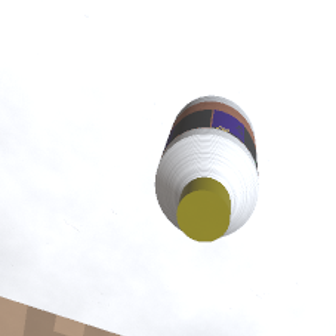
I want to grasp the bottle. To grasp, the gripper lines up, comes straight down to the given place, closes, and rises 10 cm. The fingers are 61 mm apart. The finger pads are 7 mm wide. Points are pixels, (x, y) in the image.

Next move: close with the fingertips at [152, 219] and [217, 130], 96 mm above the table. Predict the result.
It slips out of the fingers as they lift.
